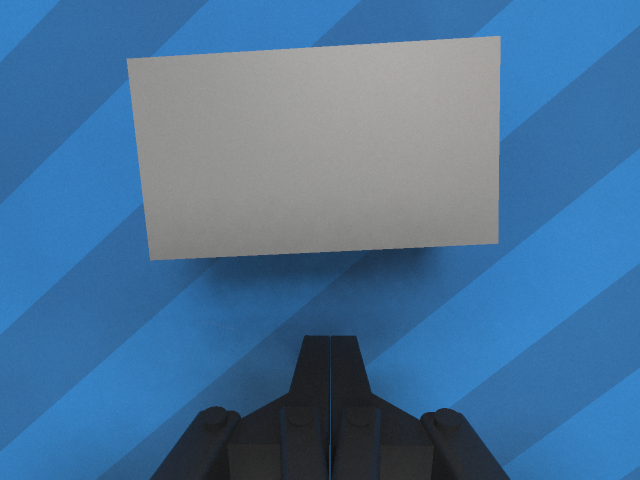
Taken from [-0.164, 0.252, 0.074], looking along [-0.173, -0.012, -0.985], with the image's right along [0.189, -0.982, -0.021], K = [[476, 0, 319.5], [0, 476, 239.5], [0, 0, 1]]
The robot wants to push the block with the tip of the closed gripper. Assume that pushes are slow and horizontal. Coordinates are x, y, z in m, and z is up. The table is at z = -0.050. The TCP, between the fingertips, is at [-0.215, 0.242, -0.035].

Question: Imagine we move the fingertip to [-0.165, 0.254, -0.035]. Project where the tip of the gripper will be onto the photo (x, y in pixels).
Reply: [321, 162]

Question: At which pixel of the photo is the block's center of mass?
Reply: [319, 154]

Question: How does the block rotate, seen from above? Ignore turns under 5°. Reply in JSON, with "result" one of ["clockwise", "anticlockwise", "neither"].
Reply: {"result": "neither"}
